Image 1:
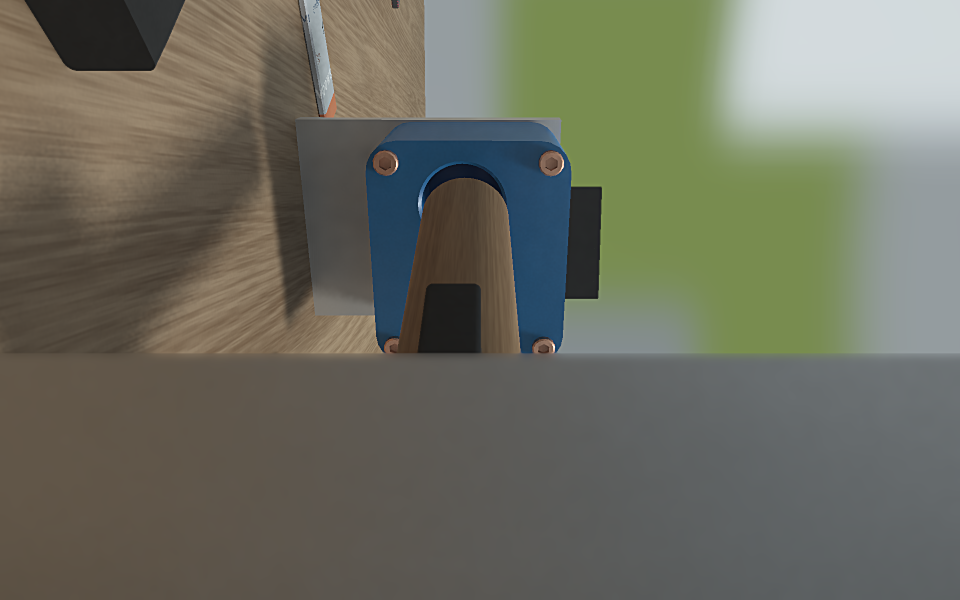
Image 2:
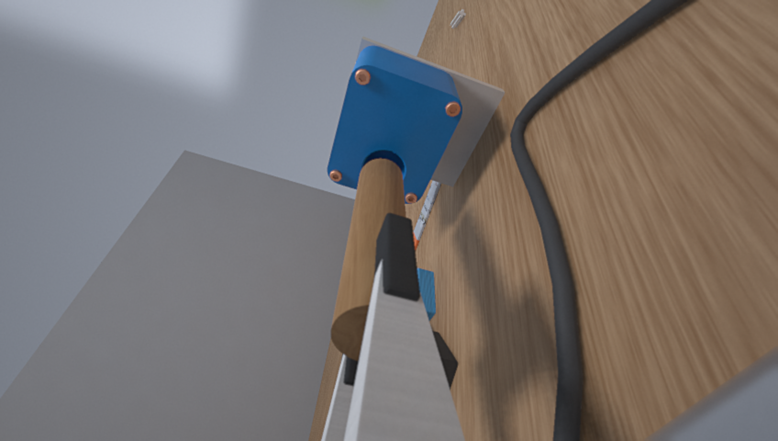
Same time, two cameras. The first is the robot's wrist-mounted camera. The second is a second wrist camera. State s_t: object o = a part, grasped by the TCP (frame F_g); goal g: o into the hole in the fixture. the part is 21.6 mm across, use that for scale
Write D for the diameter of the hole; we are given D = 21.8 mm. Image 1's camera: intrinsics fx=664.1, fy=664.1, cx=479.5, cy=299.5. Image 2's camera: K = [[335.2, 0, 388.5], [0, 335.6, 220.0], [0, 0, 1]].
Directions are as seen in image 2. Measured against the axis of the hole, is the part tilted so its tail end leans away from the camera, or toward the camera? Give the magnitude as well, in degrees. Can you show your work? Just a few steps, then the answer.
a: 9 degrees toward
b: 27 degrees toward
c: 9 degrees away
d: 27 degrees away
If it were straight, the part would be seen about 33° from end-on
It's seen about 24° from end-on
Its tail end leans 33 - 24 = 9° toward the camera, so its leading end points away from the camera
So: a
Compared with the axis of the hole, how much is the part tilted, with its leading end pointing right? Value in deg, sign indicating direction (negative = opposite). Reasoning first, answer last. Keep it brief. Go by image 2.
Leading end at (381, 179)
30 mm back along its center line: (379, 209)
If it were straight, that would be at (377, 217)
The difference has a component of 1.8 px right
At about 2.37 px/mm, that's 1.8 / 2.37 = 0.8 mm
Its tail end leans asin(0.8 / 30) = 2° that way, so its leading end points left
So: -2
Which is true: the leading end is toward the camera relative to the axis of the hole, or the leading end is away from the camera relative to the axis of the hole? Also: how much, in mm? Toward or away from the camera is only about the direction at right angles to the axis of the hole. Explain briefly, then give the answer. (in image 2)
Image 2: leading end at (381, 179), hole at (383, 169)
Image 1: leading end at (465, 218), hole at (462, 205)
Let g be the gap along the axis, d the offset away from image 2's camera, and s the offset to the right in image 2
s ≈ -0.9 mm
In image 2 it looks 4.7 mm out along the axis: 0.52 g + 0.86 d = 4.7
In image 1 it looks 3.1 mm out along the axis: 0.25 g - 0.91 d + 0.34 s = 3.1
Solving: g = 10.5 mm, d = -0.9 mm
So: Toward, 0.9 mm
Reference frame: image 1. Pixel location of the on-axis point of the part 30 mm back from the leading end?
(462, 277)
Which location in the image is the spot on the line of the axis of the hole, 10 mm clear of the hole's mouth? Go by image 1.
(461, 215)
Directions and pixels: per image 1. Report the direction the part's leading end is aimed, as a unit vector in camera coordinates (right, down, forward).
[0.00, -0.52, 0.86]
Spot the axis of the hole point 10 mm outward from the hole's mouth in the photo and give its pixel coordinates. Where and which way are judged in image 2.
(382, 180)
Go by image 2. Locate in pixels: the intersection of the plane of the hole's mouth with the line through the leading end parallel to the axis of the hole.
(382, 168)
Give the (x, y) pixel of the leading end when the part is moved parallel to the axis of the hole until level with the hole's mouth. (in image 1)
(466, 208)
